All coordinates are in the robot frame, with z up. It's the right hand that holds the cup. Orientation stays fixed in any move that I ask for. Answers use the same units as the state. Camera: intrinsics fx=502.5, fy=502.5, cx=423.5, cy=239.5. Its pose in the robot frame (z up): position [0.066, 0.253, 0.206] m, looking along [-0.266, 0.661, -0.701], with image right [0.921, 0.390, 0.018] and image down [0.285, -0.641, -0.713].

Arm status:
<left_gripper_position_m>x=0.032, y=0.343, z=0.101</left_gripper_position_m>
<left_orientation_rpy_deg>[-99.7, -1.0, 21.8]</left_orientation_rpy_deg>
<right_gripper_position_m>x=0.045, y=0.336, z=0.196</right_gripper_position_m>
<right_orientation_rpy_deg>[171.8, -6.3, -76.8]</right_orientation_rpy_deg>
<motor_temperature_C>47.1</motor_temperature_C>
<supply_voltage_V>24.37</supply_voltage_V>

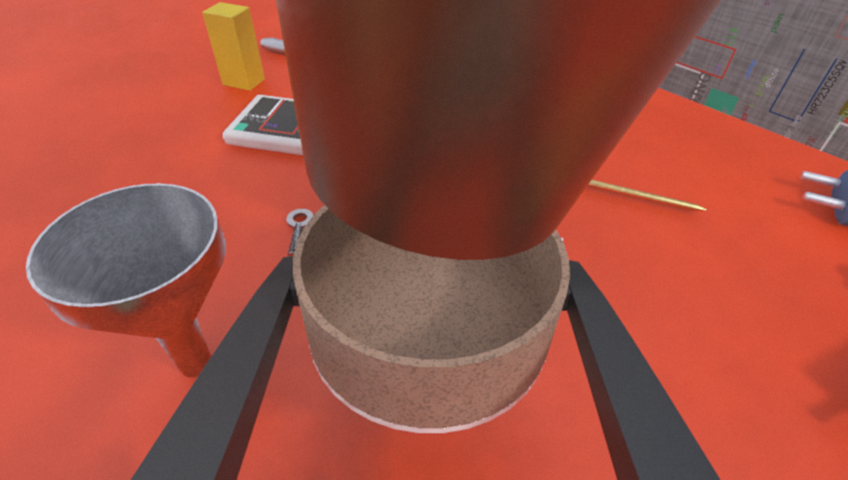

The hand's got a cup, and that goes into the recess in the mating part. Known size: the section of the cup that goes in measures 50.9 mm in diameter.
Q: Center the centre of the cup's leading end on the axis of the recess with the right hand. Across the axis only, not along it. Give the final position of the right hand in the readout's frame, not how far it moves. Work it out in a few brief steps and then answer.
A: Now at x=0.045, y=0.336, z=0.196
Move by x=-0.004, y=0.007, z=0.000
x: 0.045 - 0.004 = 0.041
y: 0.336 + 0.007 = 0.343
z: 0.196 + 0.000 = 0.196
So: x=0.041, y=0.343, z=0.196
